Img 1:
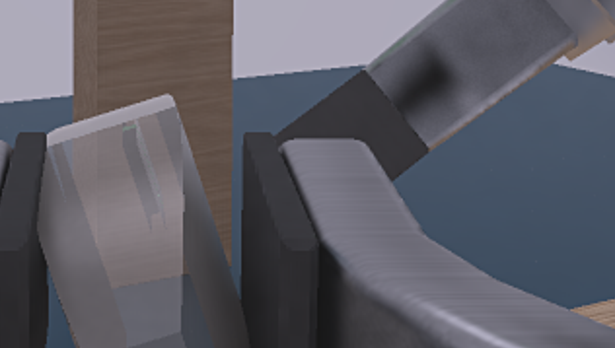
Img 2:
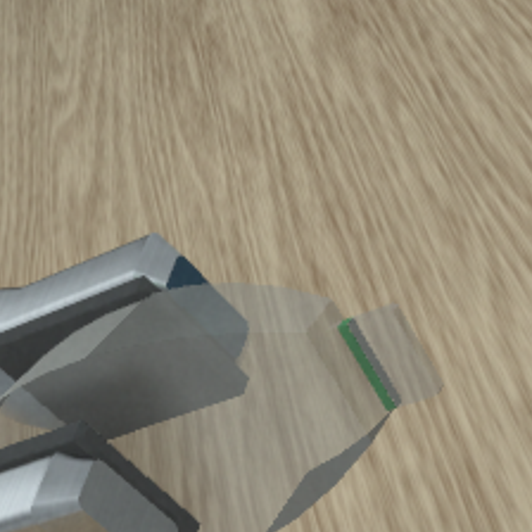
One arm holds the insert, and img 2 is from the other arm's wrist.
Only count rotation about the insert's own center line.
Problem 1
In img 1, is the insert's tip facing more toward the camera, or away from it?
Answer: Away

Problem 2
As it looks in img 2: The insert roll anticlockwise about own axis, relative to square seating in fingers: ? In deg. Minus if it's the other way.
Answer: -18

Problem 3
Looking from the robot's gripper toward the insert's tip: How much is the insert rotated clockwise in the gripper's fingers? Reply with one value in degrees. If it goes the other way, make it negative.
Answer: -18

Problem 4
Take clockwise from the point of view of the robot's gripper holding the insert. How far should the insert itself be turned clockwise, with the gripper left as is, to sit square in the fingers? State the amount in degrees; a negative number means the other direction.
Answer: +18

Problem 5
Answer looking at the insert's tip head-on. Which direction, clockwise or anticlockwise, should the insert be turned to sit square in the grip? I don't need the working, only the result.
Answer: Anticlockwise
